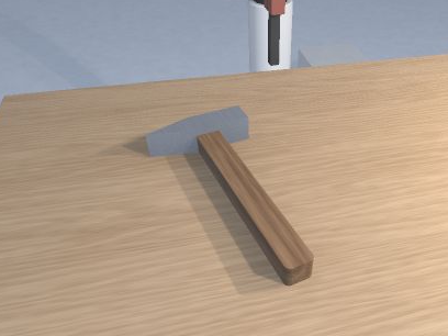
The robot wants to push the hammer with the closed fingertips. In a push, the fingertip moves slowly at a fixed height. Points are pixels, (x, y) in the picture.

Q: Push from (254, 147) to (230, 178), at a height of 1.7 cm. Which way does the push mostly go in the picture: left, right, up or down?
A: down

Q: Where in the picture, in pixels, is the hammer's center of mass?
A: (210, 137)

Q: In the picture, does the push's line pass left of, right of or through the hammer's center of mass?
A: Right of it

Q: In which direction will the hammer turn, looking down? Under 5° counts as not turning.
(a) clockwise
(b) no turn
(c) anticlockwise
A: a
